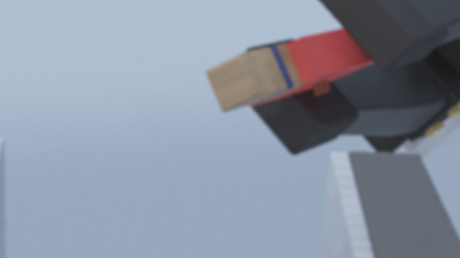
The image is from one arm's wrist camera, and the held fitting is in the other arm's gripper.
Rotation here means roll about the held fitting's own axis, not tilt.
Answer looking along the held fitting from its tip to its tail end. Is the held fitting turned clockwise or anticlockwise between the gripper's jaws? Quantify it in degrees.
clockwise, 19 deg
